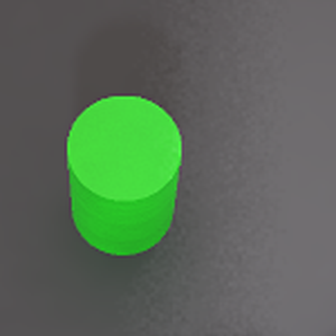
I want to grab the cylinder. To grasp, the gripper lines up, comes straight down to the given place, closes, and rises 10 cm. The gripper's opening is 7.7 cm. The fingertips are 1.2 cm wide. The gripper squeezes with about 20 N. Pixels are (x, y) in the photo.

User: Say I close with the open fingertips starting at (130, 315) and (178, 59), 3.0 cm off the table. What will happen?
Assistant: It's held firmly, and lifts cleanly.
